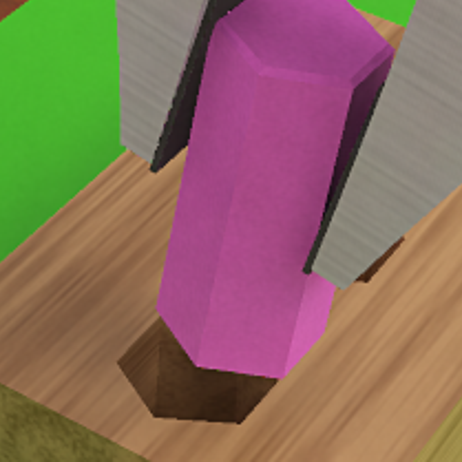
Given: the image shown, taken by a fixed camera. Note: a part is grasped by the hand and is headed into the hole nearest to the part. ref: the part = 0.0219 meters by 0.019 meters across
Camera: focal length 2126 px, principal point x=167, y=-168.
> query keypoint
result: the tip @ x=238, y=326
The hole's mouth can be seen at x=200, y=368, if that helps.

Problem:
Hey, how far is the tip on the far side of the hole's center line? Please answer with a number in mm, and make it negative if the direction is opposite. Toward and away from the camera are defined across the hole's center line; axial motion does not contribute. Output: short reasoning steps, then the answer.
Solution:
Tip at x=238, y=326, hole at x=200, y=368
Gap along the axis ≈ 10.0 mm
Pushed straight in, it lands at x=233, y=384
Its miss has a component of 13.2 px closer to the camera
Scale that way ≈ 5.37 px/mm
Offset = 13.2 / 5.37 = 2.5 mm
So: -2.5
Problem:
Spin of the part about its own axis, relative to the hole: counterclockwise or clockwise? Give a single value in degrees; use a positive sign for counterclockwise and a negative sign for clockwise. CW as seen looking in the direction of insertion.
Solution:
1
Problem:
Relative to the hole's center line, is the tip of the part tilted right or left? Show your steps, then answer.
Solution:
Tip at x=238, y=326
30 mm back along its center line: x=281, y=139
If it were straight, that would be at x=255, y=138
The difference has a component of 25.3 px right
At about 8.23 px/mm, that's 25.3 / 8.23 = 3.1 mm
Its top leans asin(3.1 / 30) = 6° that way, so its tip points left
So: Left
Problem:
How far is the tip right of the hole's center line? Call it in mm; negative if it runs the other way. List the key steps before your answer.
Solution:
Tip at x=238, y=326, hole at x=200, y=368
Gap along the axis ≈ 10.0 mm
Pushed straight in, it lands at x=233, y=384
Its miss has a component of 34.7 px right
Scale that way ≈ 7.63 px/mm
Offset = 34.7 / 7.63 = 4.5 mm
So: 4.5
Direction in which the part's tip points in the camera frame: [-0.16, 0.87, 0.47]
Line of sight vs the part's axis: 49 degrees
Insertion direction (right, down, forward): [-0.05, 0.87, 0.48]
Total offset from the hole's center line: 5.2 mm
